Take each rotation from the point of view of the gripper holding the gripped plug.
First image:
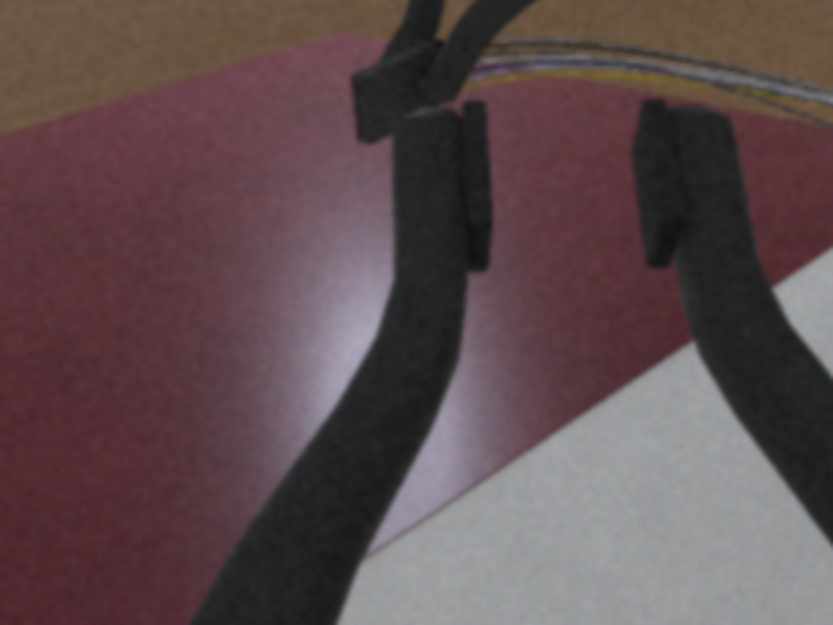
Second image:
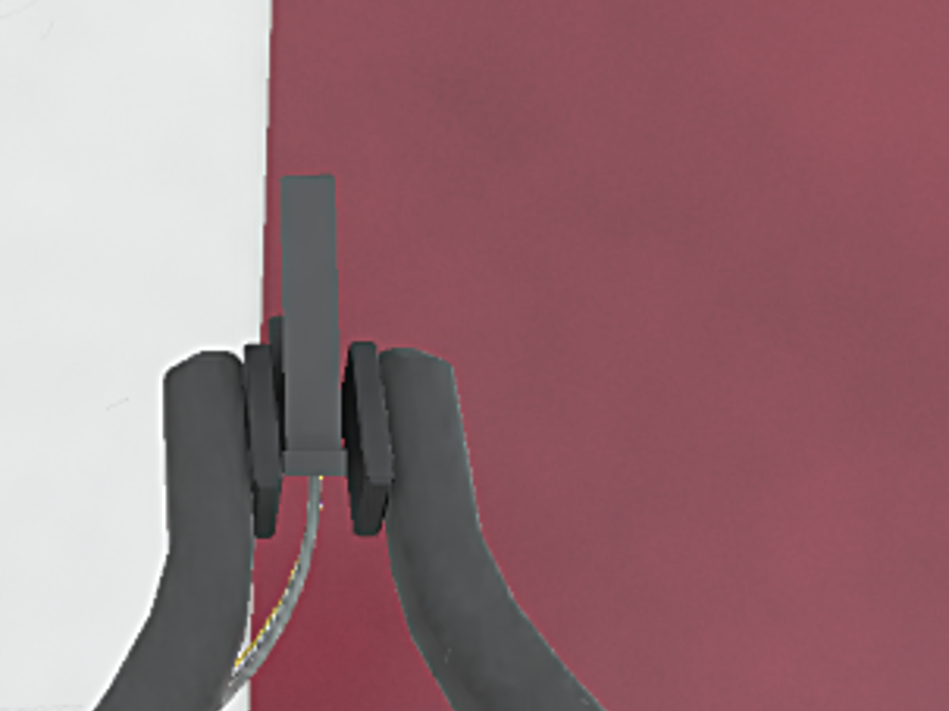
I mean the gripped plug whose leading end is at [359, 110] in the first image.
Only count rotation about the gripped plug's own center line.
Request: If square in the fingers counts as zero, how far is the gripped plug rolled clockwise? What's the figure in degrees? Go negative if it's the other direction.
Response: -8

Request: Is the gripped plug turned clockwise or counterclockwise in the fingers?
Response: counterclockwise
